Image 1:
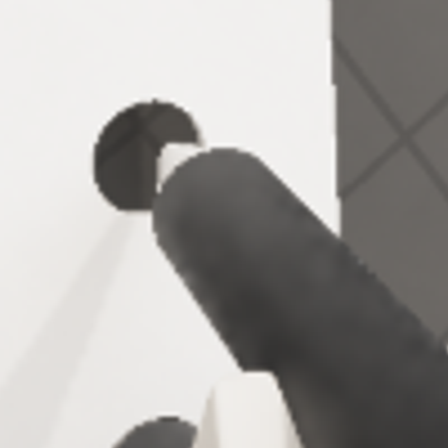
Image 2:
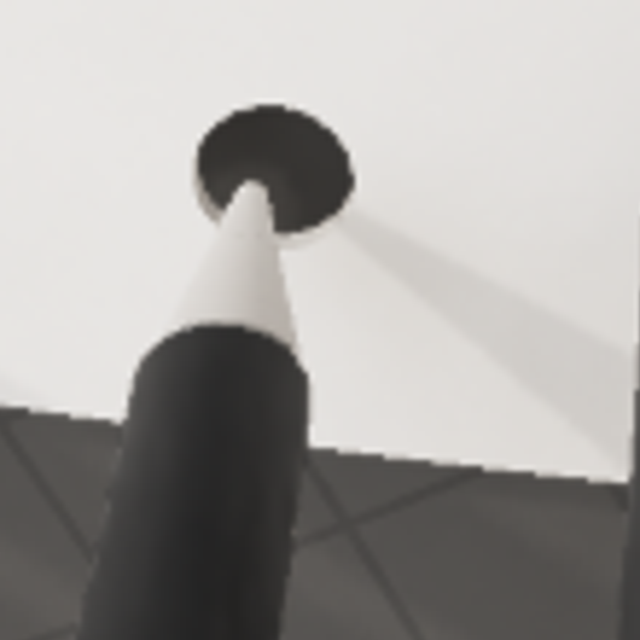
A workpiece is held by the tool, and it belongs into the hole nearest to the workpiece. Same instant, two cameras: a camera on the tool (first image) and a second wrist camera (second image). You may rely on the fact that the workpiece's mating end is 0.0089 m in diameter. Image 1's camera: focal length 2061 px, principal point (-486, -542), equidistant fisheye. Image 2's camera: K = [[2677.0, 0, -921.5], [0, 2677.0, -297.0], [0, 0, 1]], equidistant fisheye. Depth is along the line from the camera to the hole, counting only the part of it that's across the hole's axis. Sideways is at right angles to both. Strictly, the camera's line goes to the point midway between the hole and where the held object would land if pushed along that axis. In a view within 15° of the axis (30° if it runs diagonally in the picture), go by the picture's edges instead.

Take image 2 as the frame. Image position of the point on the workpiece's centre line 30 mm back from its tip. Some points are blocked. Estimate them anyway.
(191, 565)
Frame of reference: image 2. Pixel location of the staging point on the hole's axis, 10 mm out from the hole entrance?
(247, 270)
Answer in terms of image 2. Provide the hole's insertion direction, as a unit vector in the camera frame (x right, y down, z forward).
[0.51, -0.35, 0.79]
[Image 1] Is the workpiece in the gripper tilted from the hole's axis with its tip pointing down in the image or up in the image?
Up
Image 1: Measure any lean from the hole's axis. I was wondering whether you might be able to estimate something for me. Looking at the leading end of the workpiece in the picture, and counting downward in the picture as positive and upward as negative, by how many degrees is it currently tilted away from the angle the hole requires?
-7°
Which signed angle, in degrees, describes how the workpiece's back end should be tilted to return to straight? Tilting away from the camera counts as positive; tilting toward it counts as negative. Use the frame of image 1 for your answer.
+3°
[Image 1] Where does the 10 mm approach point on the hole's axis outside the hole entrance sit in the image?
(187, 180)
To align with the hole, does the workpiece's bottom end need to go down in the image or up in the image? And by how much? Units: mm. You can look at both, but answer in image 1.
Down, 1 mm
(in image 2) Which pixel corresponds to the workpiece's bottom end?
(251, 195)
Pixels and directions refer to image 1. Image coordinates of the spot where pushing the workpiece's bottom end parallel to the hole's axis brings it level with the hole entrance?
(158, 148)
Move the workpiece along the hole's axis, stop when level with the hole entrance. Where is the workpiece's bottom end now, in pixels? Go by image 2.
(260, 165)
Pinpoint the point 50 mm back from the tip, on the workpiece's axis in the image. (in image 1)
(340, 363)
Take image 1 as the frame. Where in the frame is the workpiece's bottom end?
(171, 154)
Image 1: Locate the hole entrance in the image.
(149, 159)
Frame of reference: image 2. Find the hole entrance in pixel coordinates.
(272, 179)
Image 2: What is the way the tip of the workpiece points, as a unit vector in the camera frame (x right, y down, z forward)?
[0.43, -0.46, 0.78]
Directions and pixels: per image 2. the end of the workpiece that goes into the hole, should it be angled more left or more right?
right
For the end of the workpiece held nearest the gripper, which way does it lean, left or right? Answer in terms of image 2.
right
